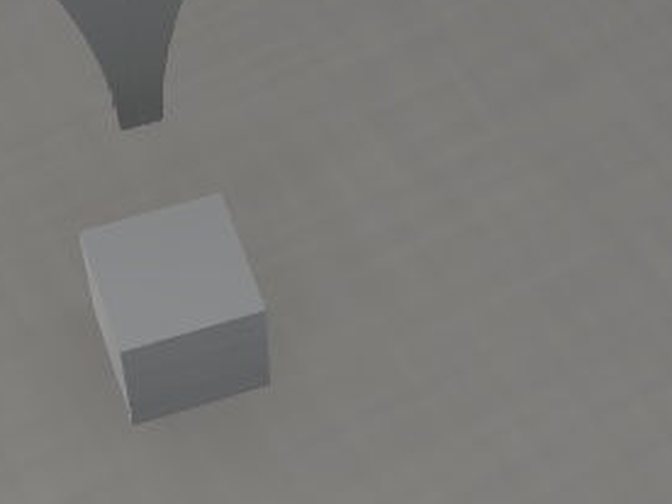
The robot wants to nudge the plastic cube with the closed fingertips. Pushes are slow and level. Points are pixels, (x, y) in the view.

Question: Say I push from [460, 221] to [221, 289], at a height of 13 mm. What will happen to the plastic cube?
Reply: It slides along with almost no turn.

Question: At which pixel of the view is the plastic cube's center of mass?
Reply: [176, 309]

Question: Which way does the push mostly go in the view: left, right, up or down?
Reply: left
